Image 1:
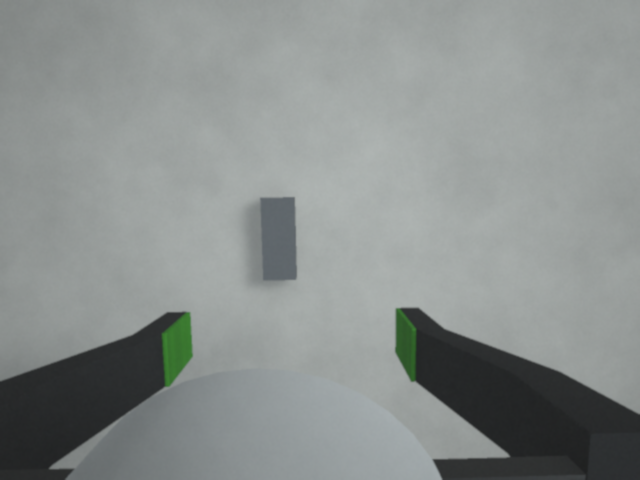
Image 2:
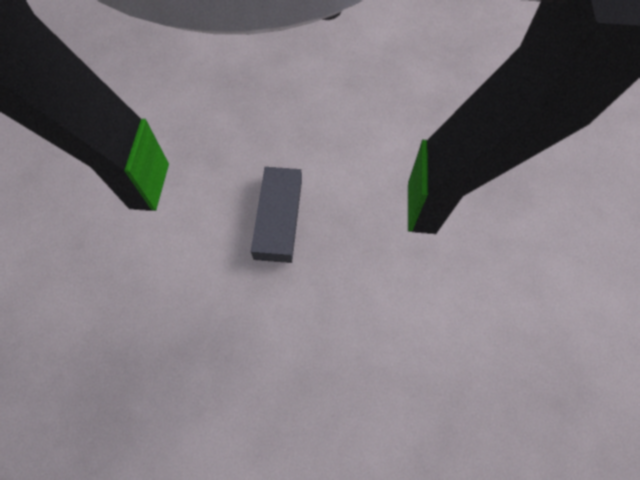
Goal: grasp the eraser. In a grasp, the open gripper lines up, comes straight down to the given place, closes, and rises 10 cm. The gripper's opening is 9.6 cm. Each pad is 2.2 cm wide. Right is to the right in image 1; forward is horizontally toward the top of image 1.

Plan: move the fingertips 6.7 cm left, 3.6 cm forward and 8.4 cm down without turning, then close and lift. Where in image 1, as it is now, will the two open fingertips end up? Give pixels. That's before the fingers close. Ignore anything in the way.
(134, 238) and (272, 236)

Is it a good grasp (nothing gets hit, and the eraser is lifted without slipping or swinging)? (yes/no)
no
